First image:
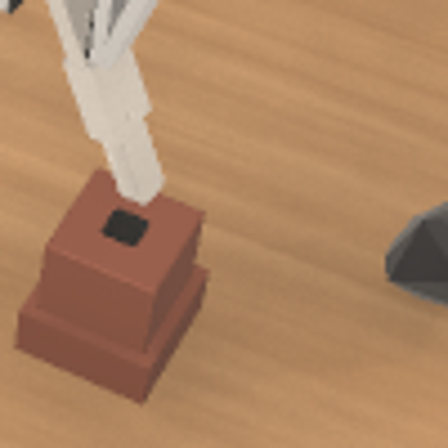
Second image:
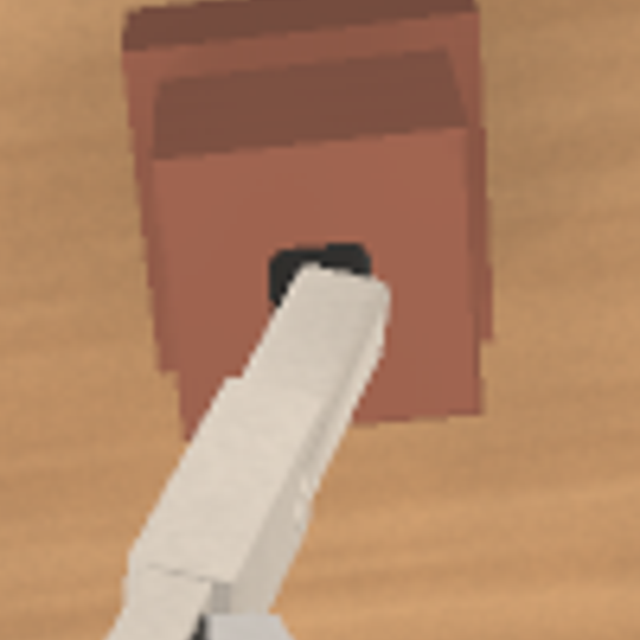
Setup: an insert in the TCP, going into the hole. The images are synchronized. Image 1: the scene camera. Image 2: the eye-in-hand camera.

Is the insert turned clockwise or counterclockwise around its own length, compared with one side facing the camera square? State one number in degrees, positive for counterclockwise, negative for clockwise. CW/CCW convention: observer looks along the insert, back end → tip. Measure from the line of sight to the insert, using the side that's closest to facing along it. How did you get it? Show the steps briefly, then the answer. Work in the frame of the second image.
Across its tip, its midline runs from (295, 300) to (386, 321)
Square to the camera, that would run from (298, 290) to (383, 332)
So it's rolled about 16° counterclockwise
Answer: 16
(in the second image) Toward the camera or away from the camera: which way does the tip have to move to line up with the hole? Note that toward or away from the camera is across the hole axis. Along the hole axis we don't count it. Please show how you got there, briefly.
The second image: tip at (340, 311), hole at (321, 293)
The first image: tip at (142, 188), hole at (125, 227)
Let g be the gap along the axis, d the offset away from the second image's camera, and s the offset to the right in the second image
s ≈ 1.0 mm
In the second image it looks 1.1 mm out along the axis: 0.39 g + 0.92 d - 0.01 s = 1.1
In the first image it looks 6.0 mm out along the axis: 0.65 g - 0.73 d - 0.22 s = 6.0
Solving: g = 7.4 mm, d = -1.9 mm
Answer: away
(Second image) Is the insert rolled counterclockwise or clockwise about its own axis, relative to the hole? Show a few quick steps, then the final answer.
Across its tip, its midline runs from (295, 300) to (386, 321)
Matched to the hole, that would run from (295, 308) to (387, 313)
So it's rolled about 12° clockwise
Answer: clockwise
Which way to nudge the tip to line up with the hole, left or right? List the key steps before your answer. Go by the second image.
Tip at (340, 311), hole at (321, 293)
Gap along the axis ≈ 7.4 mm
Pushed straight in, it lands at (335, 260)
Its miss has a component of 17.4 px right
Scale that way ≈ 17.57 px/mm
Offset = 17.4 / 17.57 = 1.0 mm
Answer: left
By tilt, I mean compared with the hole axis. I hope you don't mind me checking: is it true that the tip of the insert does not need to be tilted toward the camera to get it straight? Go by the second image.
Yes
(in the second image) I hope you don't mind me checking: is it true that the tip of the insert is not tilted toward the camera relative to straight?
No
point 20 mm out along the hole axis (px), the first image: (141, 136)
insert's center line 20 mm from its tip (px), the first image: (110, 94)
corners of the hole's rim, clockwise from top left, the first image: (116, 206), (152, 221), (135, 248), (98, 233)
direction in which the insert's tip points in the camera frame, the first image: [0.32, 0.60, 0.74]
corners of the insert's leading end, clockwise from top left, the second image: (300, 260), (392, 281), (381, 360), (290, 339)
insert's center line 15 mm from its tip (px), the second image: (263, 463)
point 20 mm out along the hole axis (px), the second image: (335, 446)
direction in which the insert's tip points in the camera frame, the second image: [0.36, -0.59, 0.72]
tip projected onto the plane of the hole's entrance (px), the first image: (137, 221)
